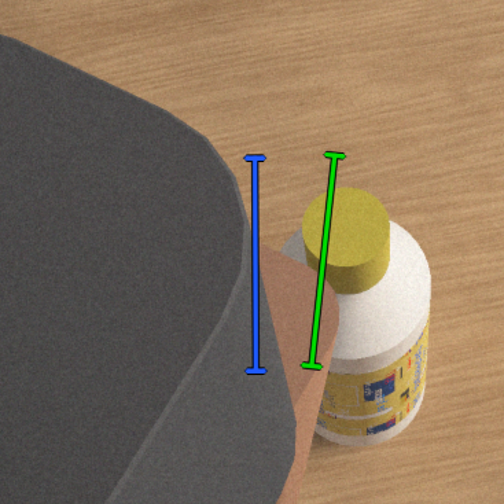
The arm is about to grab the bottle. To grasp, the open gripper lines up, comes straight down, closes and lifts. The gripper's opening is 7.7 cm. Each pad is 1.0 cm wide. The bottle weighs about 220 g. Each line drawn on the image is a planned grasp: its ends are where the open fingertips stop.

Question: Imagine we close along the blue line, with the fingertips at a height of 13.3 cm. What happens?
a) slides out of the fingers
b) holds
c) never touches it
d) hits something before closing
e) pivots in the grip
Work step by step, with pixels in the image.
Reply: Open fingertips: (254, 158) and (255, 370)
Way in: clear.
Between the pads: nothing. They close 1.1 cm to the side of it.
Answer: c
